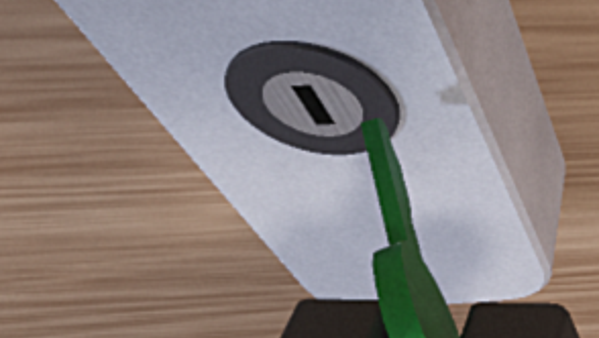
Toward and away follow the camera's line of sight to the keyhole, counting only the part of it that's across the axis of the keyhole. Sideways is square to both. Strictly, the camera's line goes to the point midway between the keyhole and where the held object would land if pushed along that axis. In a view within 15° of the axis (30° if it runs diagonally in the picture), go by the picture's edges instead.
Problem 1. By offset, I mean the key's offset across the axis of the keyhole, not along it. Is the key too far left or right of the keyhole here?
right
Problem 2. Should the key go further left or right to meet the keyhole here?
left
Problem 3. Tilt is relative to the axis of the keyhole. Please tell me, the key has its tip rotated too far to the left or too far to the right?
Too far to the left.
